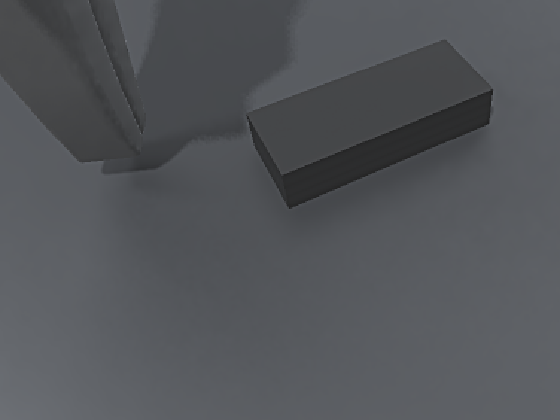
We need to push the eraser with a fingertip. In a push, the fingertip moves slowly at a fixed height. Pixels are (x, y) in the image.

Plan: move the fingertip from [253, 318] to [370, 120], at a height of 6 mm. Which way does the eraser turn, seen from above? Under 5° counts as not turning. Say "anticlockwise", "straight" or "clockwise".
clockwise
